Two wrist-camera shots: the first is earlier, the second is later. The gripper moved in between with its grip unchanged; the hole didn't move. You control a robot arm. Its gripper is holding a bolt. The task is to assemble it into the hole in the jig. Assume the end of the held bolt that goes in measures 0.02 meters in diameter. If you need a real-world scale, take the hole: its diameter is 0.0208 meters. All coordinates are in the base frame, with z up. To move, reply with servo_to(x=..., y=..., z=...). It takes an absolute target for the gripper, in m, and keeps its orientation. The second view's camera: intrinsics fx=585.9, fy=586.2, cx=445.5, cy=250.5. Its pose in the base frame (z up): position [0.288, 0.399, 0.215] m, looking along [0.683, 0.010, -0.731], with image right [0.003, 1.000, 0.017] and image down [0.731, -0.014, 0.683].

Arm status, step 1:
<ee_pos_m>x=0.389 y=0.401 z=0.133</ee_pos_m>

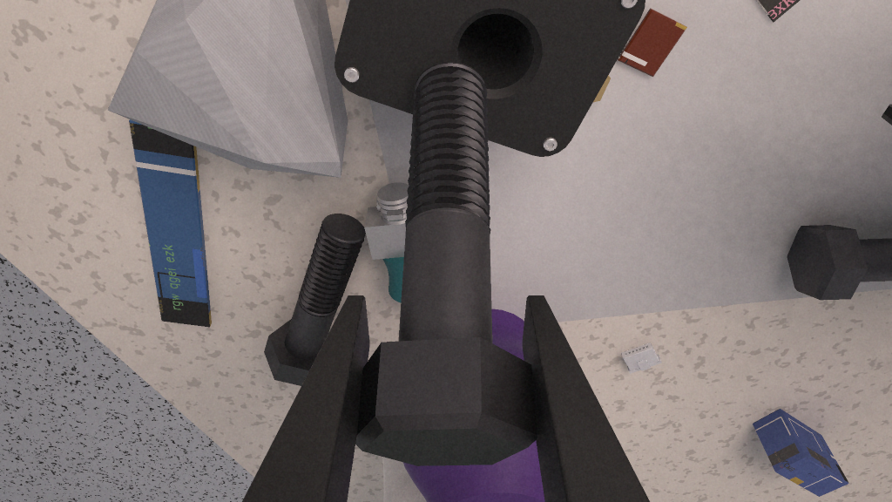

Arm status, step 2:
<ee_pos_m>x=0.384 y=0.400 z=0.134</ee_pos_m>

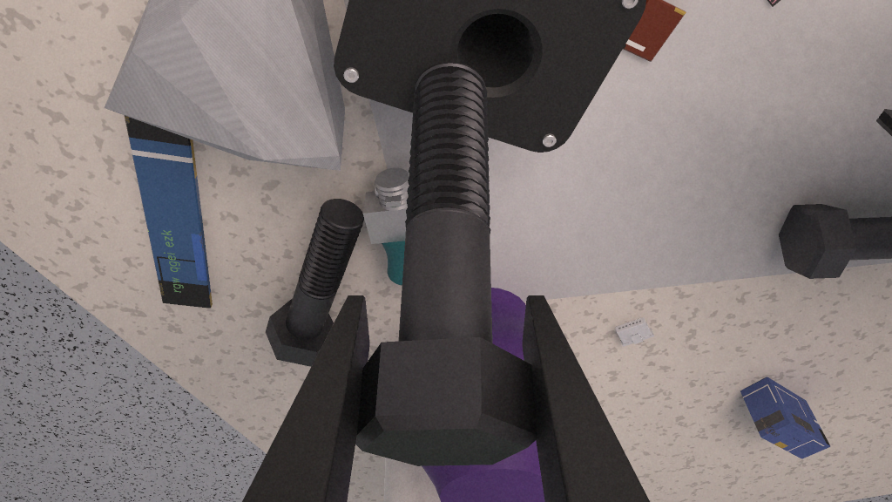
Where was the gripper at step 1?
x=0.389 y=0.401 z=0.133
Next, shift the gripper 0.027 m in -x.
servo_to(x=0.357, y=0.400, z=0.134)
